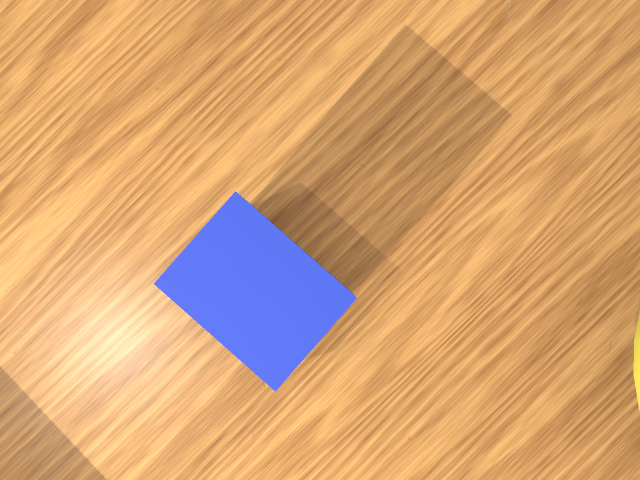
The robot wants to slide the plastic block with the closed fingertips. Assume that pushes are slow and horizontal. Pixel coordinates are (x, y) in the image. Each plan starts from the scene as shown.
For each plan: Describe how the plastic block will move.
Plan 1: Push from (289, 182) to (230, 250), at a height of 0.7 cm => It slides, and turns counterclockwise by about 30° (seen from above).
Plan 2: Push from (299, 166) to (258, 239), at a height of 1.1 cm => It slides, and turns counterclockwise by about 15° (seen from above).
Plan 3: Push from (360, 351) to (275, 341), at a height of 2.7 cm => It slides, and turns clockwise by about 15° (seen from above).
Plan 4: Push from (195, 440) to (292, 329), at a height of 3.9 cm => It slides, and turns counterclockwise by about 30° (seen from above).
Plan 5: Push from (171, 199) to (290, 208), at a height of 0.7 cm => It slides, and turns clockwise by about 40° (seen from above).
